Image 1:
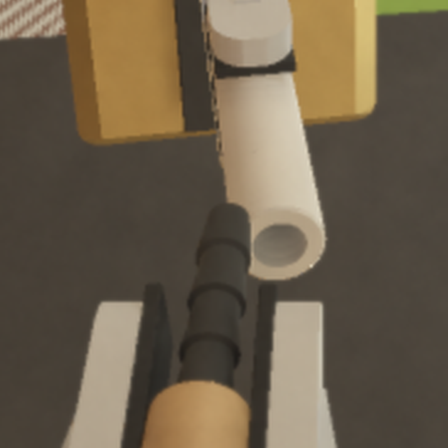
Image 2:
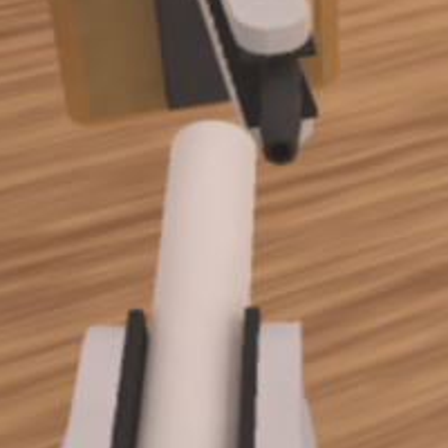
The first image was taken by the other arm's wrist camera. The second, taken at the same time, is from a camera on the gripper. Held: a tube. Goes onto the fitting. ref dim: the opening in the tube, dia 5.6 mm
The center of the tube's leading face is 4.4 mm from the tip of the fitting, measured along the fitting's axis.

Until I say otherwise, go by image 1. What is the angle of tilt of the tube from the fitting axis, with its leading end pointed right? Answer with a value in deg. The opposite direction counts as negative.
9
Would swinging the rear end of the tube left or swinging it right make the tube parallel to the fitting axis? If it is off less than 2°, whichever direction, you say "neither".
Right
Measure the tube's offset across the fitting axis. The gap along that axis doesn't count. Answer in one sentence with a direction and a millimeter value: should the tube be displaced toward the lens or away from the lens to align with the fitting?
It should be displaced 6.4 mm toward the lens.
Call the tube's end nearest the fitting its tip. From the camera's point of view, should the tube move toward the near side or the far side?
Toward the near side.
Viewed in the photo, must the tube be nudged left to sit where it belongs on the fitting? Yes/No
Yes
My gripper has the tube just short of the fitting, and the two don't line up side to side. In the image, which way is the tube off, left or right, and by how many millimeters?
Right, 5.2 mm
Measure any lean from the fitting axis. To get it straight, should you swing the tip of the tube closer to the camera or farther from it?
farther
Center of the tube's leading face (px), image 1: [279, 245]
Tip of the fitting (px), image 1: [229, 219]
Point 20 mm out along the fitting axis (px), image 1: [246, 97]
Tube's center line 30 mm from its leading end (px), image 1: [253, 81]
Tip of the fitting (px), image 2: [279, 151]
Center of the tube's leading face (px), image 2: [214, 147]
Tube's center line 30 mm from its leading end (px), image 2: [194, 392]
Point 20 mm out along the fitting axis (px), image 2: [277, 275]
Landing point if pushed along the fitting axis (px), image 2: [216, 123]
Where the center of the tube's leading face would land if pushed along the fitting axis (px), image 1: [277, 276]
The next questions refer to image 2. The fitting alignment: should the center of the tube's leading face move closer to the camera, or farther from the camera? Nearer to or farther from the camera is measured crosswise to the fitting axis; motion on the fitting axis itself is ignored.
Farther
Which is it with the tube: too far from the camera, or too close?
Too close to the camera, 3.6 mm.
